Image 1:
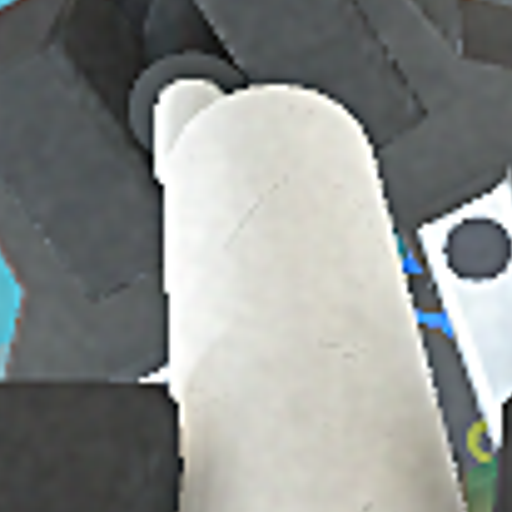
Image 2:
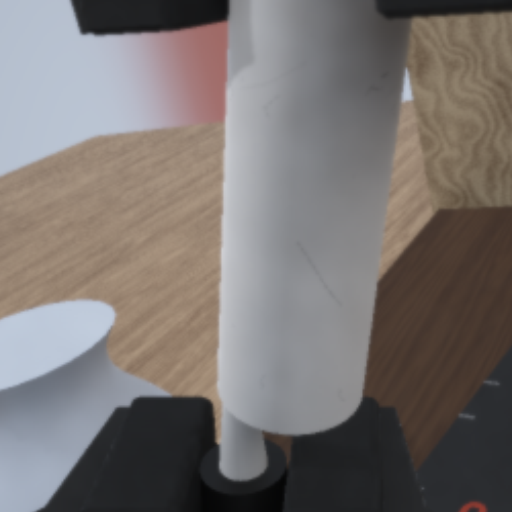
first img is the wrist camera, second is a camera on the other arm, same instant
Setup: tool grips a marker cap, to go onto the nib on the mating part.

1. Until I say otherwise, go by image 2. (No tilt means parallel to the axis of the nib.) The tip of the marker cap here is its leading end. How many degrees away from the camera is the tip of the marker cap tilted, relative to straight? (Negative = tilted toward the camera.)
4°

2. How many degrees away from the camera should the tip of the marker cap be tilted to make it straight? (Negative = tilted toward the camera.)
-4°

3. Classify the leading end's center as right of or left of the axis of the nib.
right

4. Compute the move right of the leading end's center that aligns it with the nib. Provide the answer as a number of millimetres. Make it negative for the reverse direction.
-4.5
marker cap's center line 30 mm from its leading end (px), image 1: [316, 490]
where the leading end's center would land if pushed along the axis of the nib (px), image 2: [291, 404]
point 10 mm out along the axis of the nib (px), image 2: [231, 287]
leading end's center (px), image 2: [290, 387]
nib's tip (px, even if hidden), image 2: [238, 387]
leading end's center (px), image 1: [270, 177]
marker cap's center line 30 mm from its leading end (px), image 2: [320, 33]
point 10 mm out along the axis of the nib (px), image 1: [161, 257]
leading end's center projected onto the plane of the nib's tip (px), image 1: [272, 164]

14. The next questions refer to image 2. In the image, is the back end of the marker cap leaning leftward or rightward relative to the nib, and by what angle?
Rightward, 5°

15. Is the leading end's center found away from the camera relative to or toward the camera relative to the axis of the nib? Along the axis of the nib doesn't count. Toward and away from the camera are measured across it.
toward
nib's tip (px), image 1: [179, 171]
